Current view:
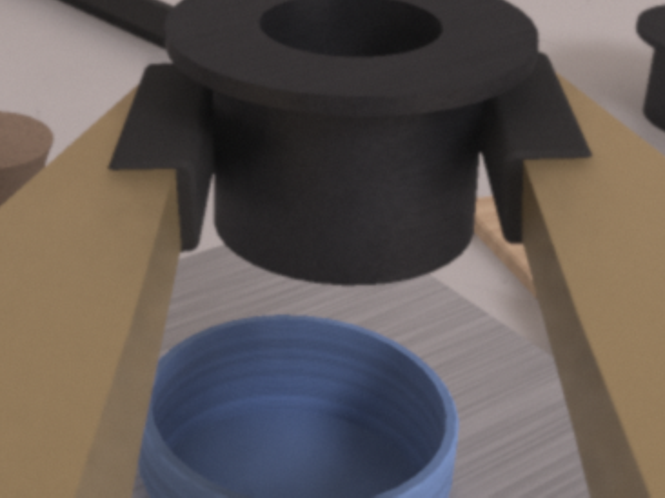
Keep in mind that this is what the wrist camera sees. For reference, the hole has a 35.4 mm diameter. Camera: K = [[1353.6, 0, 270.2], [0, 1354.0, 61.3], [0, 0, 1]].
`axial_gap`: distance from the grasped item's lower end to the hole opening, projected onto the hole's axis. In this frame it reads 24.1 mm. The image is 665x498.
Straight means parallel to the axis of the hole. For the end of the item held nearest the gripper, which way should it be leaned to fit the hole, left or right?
right
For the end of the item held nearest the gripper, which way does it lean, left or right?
left
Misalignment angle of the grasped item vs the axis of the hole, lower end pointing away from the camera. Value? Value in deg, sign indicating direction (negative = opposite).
-1
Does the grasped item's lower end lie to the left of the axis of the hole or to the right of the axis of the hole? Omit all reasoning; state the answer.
Right
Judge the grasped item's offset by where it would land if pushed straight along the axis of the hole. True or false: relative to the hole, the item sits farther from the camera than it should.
True
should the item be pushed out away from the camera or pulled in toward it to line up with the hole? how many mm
pulled in toward the camera, 2.9 mm
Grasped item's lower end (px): (343, 218)
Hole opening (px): (299, 403)
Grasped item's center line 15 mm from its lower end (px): (347, 98)
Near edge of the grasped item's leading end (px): (338, 285)
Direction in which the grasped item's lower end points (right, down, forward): [-0.01, 0.93, 0.37]
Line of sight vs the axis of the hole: 53°
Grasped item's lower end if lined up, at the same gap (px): (312, 228)
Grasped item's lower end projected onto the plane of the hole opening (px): (328, 390)
